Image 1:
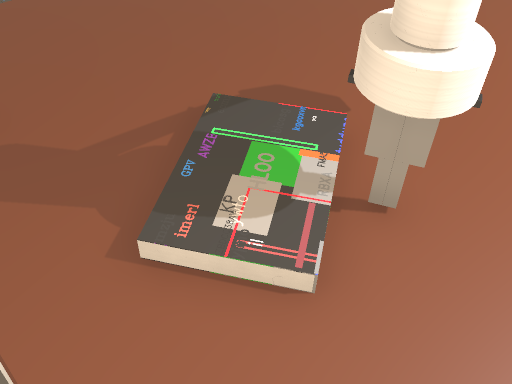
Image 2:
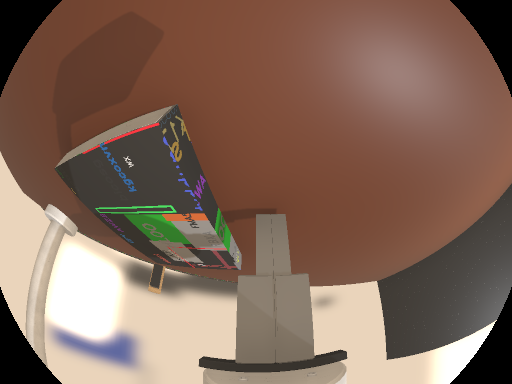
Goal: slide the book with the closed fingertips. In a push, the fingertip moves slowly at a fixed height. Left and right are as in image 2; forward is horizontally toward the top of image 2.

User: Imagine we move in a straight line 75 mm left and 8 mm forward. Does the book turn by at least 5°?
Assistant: Yes
